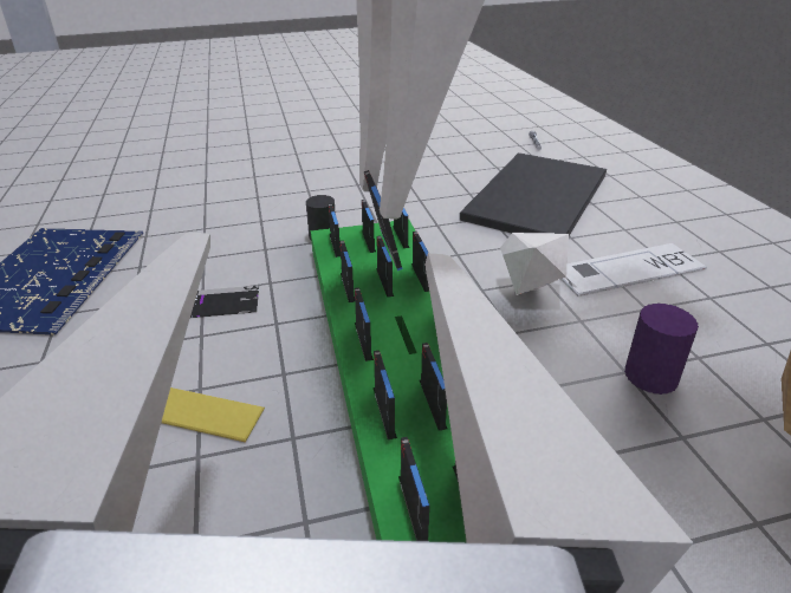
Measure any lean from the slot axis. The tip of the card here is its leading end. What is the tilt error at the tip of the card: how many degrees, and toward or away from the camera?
13° away from the camera

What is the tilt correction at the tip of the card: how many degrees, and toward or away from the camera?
13° toward the camera

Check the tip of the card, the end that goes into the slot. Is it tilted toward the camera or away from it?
Away from it

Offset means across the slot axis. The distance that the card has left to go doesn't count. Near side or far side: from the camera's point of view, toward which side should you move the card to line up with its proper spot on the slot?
Near side

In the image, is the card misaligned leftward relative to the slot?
Yes

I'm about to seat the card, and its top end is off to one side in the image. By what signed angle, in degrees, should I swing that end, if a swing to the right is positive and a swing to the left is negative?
11°

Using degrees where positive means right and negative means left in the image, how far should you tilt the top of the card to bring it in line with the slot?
11°
